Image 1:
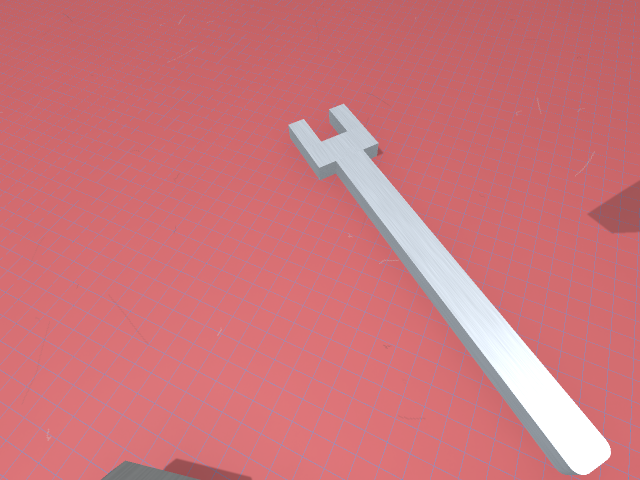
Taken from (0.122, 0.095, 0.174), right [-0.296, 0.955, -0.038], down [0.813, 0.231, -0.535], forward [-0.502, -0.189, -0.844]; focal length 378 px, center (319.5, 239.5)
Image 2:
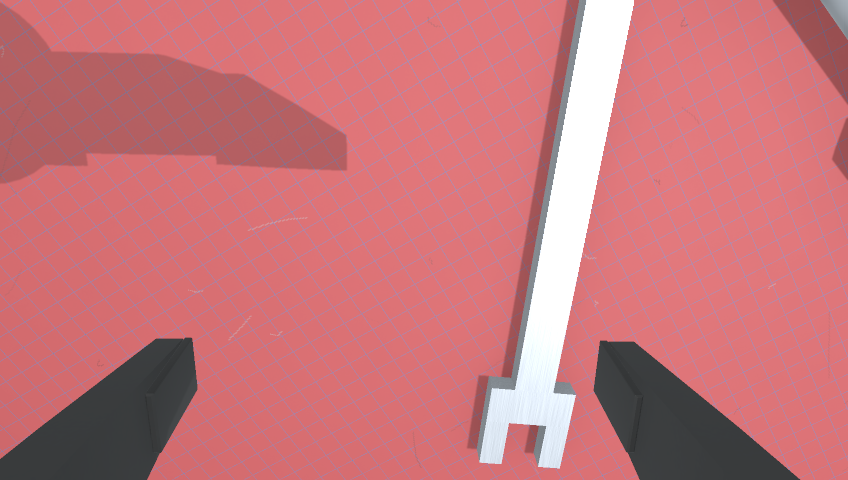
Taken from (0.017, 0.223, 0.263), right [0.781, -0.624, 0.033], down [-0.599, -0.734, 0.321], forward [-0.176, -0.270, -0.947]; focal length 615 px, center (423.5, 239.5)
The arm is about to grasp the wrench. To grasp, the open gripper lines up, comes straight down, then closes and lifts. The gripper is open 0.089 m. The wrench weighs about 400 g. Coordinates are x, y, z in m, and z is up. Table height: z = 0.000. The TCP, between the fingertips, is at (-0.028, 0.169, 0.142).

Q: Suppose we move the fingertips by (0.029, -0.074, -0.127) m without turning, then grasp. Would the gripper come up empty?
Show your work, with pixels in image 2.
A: Open fingertips: (457, 293) and (656, 295)
Their height above the table: 0.016 m
Way in: clear.
Between the pads: nothing. They close 0.005 m short of it.
Answer: Yes

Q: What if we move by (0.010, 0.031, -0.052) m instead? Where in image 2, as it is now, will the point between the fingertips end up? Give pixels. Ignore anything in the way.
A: (359, 178)

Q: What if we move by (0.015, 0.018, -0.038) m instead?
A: (400, 215)

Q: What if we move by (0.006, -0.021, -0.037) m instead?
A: (460, 336)
